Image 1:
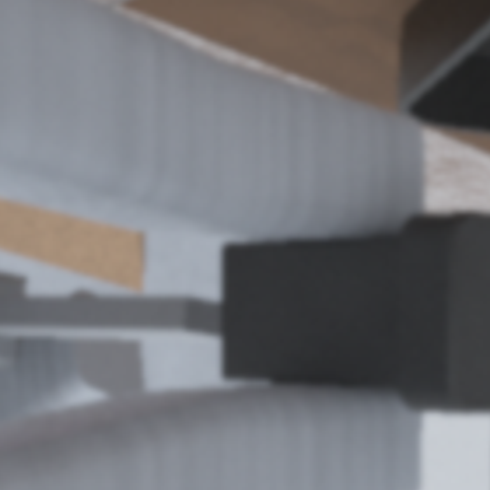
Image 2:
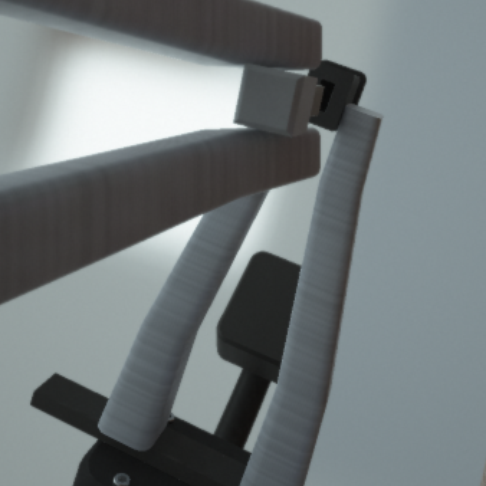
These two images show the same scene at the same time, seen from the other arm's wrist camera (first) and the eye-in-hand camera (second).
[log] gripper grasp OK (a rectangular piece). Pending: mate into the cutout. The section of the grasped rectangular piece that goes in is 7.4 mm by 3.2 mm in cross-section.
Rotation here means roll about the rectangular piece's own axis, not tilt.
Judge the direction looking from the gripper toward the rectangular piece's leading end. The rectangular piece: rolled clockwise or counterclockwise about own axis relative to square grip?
Clockwise
